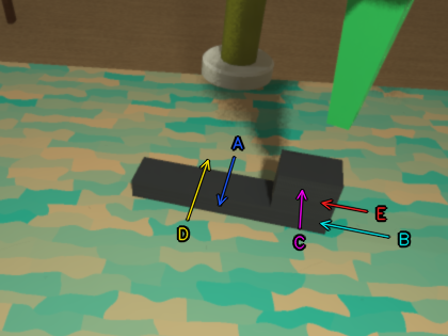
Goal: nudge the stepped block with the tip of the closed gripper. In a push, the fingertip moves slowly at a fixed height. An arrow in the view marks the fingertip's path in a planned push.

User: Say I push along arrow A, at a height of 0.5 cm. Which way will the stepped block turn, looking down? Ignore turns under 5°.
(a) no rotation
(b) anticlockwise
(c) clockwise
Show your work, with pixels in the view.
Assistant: The push goes from (234, 157) to (219, 204).
In the view, it goes mostly down.
The center of mass is at (254, 190). Projected to the push's height, it's at (252, 202).
The push's line passes left of the center of mass.
Pushing down, left of the center of mass, turns it counterclockwise.
Answer: b
